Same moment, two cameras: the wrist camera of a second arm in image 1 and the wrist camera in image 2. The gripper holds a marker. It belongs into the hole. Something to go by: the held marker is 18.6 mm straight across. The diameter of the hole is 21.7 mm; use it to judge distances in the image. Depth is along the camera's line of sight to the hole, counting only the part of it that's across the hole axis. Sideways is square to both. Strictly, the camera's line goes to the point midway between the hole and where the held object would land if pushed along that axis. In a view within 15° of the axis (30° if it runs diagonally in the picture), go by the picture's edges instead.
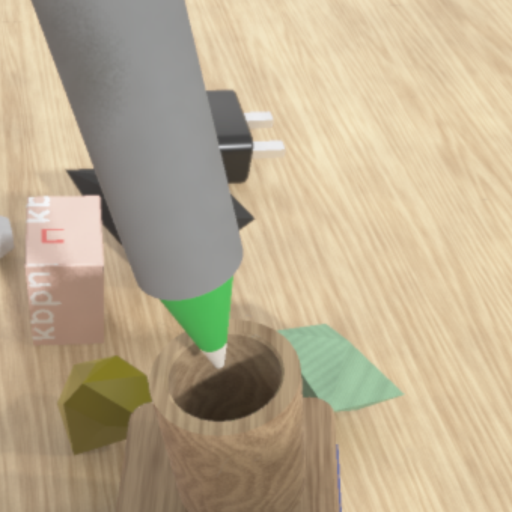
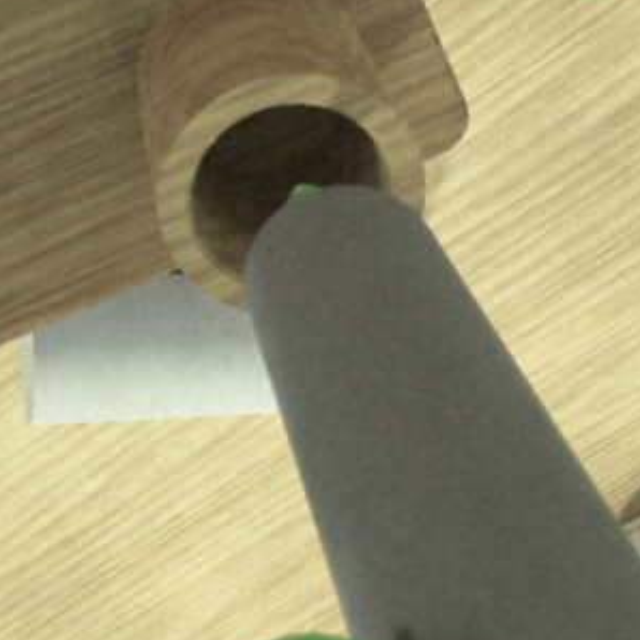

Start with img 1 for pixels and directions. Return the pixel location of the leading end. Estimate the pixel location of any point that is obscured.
(219, 364)

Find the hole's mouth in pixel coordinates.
(223, 374)

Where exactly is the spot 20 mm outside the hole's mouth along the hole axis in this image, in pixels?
(210, 298)

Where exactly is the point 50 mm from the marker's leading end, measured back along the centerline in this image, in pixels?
(147, 129)

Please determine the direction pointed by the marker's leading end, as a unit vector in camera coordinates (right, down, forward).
[0.28, 0.64, 0.71]

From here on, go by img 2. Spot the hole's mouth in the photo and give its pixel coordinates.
(291, 198)

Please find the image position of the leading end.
(302, 192)

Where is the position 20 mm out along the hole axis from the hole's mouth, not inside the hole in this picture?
(320, 284)

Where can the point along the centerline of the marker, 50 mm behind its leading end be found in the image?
(395, 393)

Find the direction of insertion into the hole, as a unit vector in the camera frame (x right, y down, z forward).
[0.01, -0.40, 0.91]

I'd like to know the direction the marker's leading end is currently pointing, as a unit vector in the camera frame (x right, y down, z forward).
[0.02, -0.31, 0.95]

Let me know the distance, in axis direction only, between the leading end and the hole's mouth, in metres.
0.0012 m

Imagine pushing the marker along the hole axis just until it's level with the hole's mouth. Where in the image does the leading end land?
(300, 187)

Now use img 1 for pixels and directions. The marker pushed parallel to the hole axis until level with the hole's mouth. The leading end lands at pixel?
(220, 368)

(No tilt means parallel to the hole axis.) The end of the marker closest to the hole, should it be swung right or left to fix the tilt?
It should be swung left.

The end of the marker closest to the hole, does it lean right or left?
It leans right.

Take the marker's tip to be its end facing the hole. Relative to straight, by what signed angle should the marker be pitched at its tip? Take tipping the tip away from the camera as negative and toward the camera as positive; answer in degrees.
-3°

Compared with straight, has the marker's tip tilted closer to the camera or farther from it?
Closer to the camera.

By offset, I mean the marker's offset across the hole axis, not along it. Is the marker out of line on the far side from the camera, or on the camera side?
On the far side from the camera, 1.5 mm.

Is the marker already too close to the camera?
No

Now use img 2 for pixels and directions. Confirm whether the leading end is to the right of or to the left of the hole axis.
Right
